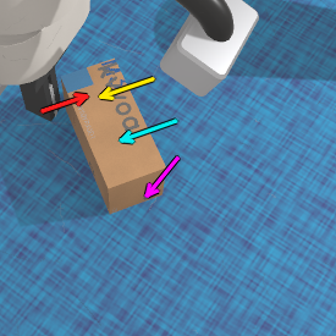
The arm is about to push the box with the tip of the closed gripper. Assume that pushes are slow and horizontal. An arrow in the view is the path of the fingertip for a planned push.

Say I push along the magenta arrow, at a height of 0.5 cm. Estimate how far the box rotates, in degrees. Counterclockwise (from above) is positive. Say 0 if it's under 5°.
-23
